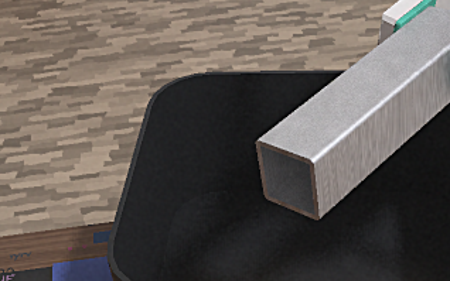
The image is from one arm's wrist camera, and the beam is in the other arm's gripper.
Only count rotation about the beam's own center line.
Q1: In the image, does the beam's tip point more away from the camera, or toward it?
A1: Toward
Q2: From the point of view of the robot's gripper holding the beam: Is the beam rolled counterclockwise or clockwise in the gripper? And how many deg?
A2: 13 degrees clockwise
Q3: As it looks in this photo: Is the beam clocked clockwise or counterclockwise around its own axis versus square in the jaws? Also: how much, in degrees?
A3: 13 degrees counterclockwise
